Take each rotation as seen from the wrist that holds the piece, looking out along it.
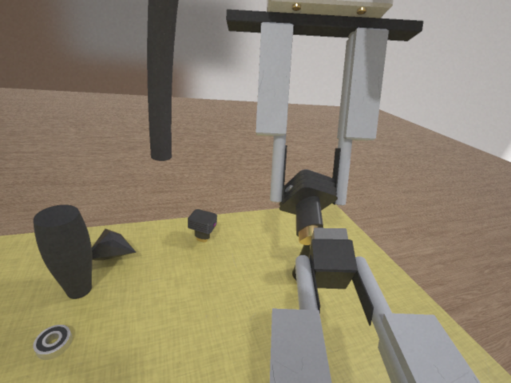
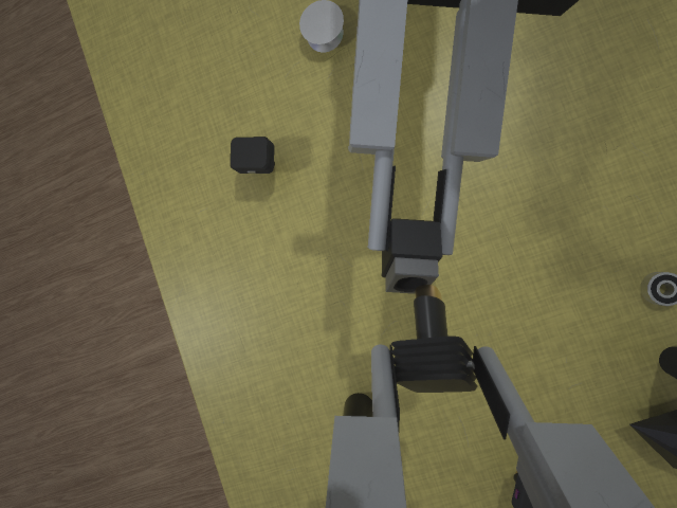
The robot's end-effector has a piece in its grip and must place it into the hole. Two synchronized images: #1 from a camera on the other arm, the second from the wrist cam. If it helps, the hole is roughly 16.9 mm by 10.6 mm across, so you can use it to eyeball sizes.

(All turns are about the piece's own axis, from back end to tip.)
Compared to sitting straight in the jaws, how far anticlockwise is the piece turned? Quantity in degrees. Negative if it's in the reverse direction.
+24
